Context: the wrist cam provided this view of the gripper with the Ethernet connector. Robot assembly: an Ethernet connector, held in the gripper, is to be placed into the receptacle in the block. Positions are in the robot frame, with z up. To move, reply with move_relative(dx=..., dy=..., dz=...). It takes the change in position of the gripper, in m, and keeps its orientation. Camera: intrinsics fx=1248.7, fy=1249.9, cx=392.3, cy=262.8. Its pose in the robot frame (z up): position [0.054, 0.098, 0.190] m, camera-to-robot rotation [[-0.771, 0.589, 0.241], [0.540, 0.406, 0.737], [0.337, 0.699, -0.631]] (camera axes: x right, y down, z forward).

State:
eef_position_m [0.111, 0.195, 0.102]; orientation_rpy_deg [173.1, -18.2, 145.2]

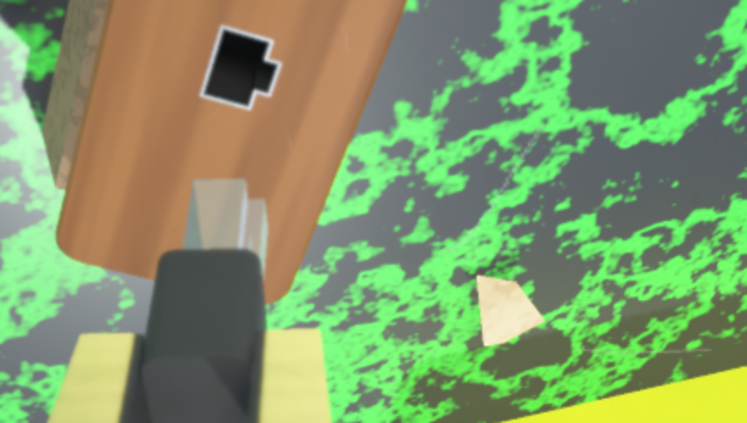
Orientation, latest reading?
[173.1, -18.2, 145.2]
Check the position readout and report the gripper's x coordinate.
0.111
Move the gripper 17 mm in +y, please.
move_relative(dx=0.000, dy=0.017, dz=0.000)
